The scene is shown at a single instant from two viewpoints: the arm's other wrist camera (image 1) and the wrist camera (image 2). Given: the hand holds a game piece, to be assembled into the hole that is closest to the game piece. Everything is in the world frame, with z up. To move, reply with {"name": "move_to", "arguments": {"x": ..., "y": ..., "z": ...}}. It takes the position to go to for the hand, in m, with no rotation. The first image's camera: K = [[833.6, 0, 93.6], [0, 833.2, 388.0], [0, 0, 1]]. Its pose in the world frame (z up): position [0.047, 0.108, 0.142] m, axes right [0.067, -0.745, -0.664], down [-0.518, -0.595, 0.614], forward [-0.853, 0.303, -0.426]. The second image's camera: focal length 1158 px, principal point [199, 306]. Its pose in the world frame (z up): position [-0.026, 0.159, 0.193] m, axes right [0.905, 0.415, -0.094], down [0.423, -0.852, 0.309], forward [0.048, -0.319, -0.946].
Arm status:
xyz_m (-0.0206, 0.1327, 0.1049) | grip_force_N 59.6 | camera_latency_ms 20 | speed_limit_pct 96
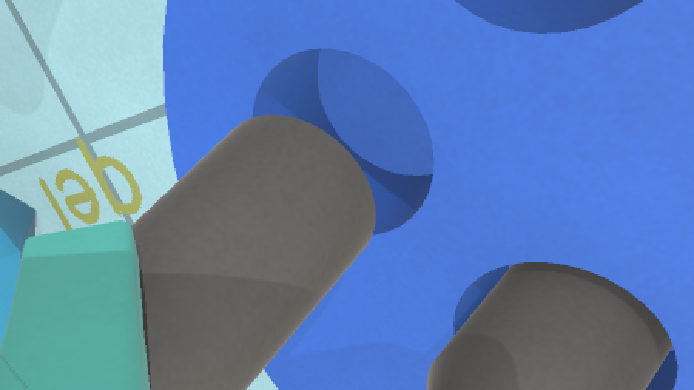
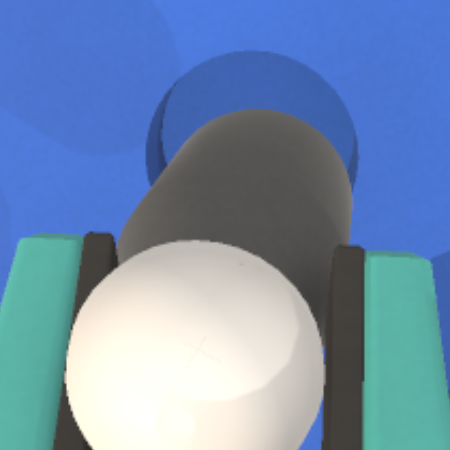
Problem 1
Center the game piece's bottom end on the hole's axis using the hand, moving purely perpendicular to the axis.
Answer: {"name": "move_to", "arguments": {"x": -0.0228, "y": 0.1341, "z": 0.1049}}
